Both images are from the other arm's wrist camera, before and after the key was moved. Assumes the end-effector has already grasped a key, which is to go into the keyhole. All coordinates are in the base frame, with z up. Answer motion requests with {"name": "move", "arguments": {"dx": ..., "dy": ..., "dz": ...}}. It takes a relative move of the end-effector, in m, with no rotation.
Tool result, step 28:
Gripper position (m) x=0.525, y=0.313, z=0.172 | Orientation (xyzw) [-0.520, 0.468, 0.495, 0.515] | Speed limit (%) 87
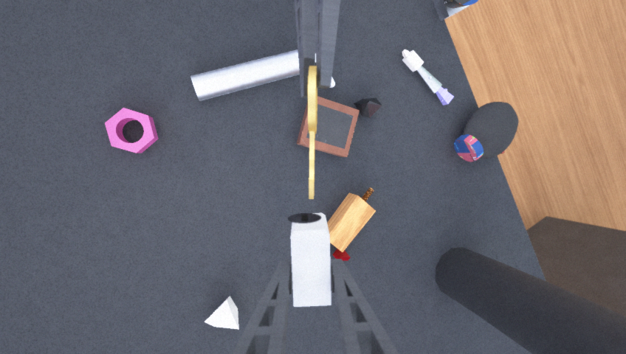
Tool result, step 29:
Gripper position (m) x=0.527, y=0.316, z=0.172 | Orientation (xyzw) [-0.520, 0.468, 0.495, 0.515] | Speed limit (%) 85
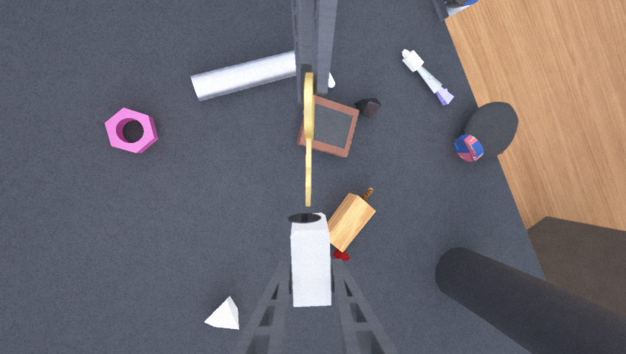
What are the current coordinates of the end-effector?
x=0.527, y=0.316, z=0.172
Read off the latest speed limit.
85%
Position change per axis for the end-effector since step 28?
x=0.002, y=0.003, z=0.000
